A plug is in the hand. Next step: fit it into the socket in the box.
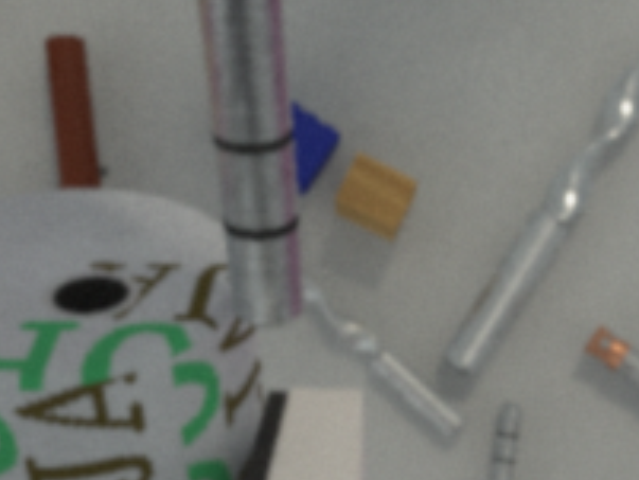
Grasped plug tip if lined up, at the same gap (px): (90, 293)
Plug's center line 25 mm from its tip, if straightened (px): (243, 33)
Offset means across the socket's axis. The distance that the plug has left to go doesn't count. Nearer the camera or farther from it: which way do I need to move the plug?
Farther from it.
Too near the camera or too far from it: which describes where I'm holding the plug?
Too near the camera.
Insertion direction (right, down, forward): [-0.02, 0.77, 0.63]
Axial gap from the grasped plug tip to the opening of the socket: 0.2 mm
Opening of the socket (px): (91, 295)
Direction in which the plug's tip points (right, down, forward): [-0.02, 0.77, 0.63]
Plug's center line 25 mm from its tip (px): (243, 33)
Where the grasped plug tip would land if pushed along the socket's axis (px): (270, 316)
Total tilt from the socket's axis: 0°
